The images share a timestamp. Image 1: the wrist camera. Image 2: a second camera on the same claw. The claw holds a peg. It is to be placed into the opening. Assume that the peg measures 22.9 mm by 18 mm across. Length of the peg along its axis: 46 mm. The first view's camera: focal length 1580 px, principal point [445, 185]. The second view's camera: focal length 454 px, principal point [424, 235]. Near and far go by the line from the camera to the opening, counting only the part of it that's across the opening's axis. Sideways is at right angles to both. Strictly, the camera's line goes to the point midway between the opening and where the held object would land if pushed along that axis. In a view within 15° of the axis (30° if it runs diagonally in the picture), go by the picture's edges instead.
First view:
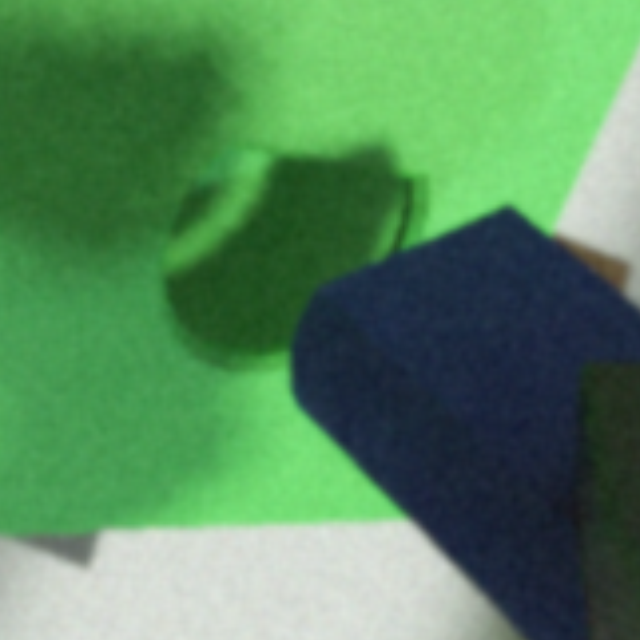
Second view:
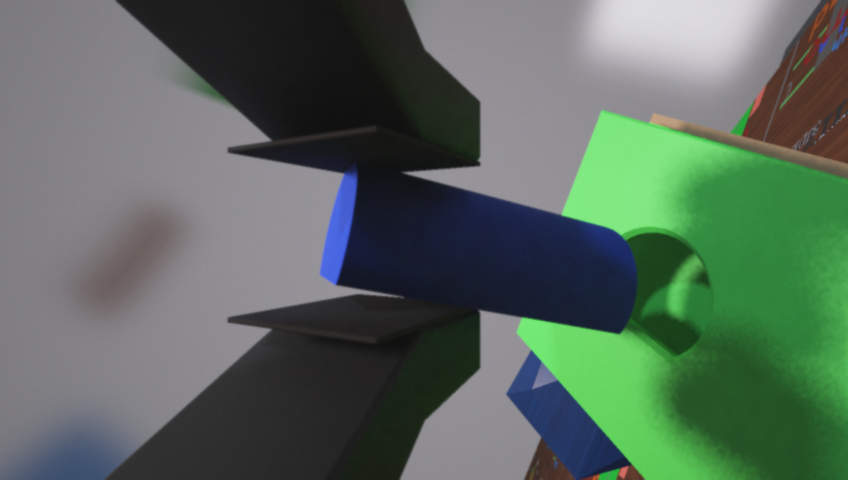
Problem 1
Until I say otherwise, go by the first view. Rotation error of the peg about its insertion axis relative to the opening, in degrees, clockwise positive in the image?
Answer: -25
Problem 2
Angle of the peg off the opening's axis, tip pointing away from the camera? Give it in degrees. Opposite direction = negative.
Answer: -10
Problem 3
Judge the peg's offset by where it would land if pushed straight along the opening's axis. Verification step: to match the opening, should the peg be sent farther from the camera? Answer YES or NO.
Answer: NO
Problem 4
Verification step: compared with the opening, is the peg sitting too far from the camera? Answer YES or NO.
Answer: YES
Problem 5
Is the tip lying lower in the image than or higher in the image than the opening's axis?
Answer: higher
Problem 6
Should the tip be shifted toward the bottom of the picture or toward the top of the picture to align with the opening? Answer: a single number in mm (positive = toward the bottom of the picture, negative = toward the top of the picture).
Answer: +2.0
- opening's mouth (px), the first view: [300, 241]
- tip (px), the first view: [408, 306]
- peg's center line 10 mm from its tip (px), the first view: [494, 384]
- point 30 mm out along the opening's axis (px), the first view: [523, 453]
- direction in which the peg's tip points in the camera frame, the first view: [-0.64, -0.53, 0.55]
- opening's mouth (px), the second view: [645, 294]
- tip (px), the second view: [587, 288]
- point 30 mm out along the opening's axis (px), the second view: [511, 291]
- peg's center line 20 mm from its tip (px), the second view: [489, 267]
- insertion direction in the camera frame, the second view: [0.90, 0.07, 0.43]
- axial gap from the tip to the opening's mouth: 11.2 mm
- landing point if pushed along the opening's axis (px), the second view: [631, 289]
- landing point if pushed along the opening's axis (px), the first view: [332, 237]
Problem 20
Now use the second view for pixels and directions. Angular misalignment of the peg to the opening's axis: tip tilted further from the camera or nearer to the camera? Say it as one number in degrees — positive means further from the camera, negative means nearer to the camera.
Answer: -6
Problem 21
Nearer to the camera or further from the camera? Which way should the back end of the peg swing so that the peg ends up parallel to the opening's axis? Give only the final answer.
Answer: nearer
